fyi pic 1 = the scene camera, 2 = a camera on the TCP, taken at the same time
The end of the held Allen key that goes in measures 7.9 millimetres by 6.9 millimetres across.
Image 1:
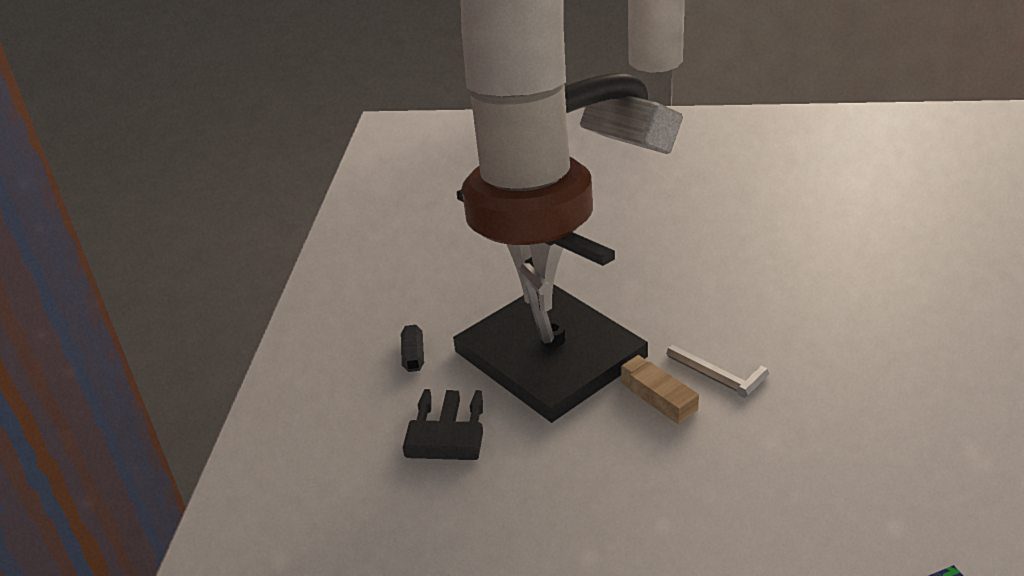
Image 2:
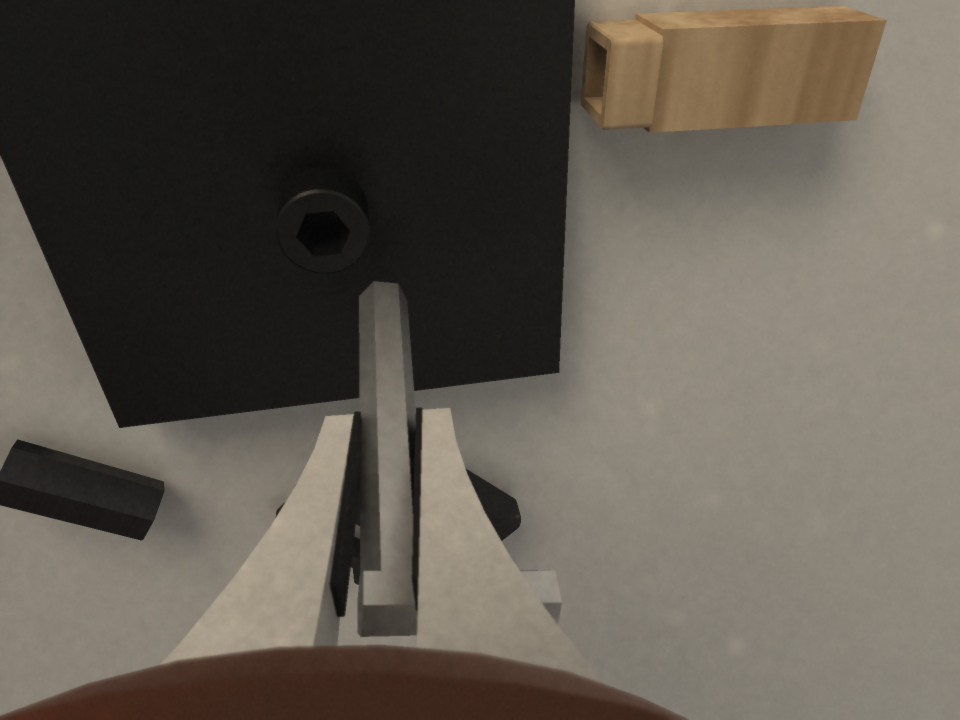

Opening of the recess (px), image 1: [552, 327]
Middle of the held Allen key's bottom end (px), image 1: [547, 339]
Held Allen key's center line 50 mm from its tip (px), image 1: [529, 276]
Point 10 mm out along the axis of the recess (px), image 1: [551, 314]
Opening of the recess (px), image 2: [323, 234]
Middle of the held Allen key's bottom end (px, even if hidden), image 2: [383, 296]
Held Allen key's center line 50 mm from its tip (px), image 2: [394, 575]
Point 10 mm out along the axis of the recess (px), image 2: [322, 264]
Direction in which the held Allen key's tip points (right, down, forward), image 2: [-0.12, -0.71, 0.69]
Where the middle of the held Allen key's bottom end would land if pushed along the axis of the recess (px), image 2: [382, 289]
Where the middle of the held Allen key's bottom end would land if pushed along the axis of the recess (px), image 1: [547, 342]
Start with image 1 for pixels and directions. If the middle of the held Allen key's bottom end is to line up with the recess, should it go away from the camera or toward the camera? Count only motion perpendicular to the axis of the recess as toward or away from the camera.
Away
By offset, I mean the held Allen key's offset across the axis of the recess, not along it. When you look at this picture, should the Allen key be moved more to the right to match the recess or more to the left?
right
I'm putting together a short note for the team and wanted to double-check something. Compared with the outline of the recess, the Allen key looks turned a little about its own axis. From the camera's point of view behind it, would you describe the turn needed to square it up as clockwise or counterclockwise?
Counterclockwise
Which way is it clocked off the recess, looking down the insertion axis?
Clockwise
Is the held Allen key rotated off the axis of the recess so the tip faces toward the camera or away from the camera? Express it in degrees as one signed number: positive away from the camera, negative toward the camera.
+4
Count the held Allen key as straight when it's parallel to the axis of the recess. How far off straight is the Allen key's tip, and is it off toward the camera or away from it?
4°, away from the camera
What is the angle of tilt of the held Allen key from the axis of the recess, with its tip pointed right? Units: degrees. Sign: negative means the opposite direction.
+9
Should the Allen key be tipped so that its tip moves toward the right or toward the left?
Its tip should move toward the left.
